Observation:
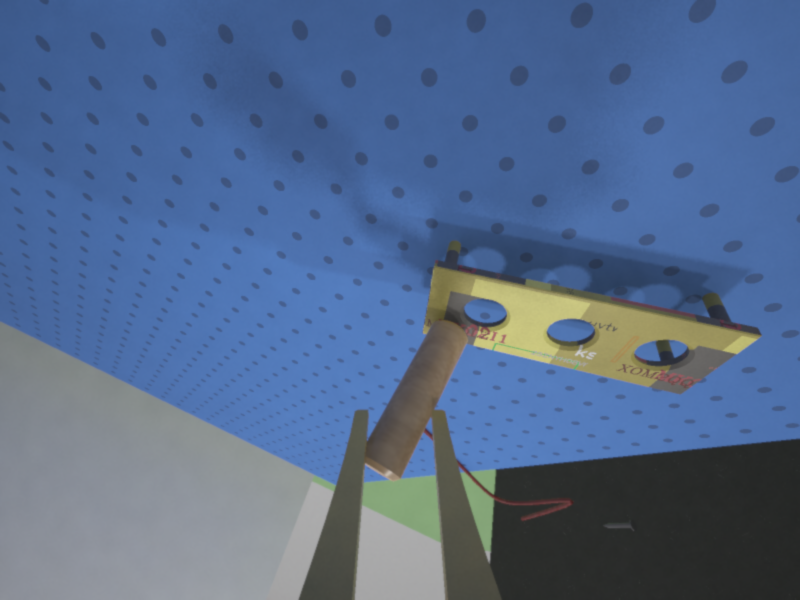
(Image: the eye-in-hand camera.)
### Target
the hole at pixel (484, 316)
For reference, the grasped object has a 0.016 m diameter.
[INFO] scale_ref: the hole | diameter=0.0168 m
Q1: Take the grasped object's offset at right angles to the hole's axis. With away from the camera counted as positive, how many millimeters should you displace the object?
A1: -9 mm

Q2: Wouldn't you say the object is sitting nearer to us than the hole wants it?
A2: No

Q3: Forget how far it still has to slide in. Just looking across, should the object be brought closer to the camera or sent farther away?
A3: closer

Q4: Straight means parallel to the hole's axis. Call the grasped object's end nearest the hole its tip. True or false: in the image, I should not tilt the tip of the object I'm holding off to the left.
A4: False

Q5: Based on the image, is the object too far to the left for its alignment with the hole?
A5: Yes

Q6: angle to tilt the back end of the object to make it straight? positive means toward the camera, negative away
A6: +10°
